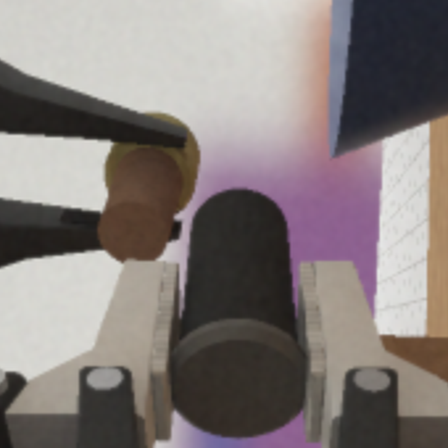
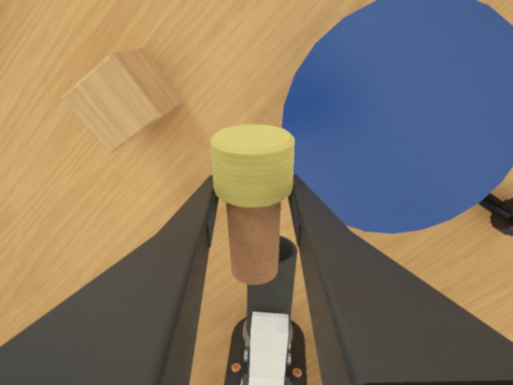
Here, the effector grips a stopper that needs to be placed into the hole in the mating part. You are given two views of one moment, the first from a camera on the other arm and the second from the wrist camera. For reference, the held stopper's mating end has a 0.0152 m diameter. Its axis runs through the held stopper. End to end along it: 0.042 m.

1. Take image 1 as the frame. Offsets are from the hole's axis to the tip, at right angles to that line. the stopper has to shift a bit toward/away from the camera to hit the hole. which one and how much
toward, 8 mm
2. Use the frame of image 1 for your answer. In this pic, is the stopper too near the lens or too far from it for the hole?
Too far
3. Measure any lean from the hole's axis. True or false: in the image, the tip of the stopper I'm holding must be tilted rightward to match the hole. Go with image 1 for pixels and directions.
True
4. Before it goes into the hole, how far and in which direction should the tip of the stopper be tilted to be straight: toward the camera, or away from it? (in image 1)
2° away from the camera
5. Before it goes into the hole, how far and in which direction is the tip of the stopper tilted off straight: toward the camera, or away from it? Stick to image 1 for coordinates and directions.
2° toward the camera
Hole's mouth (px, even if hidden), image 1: (239, 232)
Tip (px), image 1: (133, 234)
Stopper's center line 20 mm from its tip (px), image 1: (145, 192)
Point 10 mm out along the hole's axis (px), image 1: (239, 207)
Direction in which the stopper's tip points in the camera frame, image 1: [-0.04, 0.62, -0.79]
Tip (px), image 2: (254, 268)
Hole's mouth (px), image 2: (272, 248)
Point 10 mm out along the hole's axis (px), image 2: (273, 226)
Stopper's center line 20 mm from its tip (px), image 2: (253, 212)
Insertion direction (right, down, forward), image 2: [-0.02, 0.87, 0.49]
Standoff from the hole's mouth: 8 mm
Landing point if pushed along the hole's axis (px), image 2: (254, 289)
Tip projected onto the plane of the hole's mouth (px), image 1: (128, 255)
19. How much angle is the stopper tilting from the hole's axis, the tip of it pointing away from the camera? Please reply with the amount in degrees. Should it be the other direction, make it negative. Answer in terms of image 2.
-2
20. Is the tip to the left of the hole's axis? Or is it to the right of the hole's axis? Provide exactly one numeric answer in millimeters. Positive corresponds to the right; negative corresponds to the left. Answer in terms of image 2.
-6
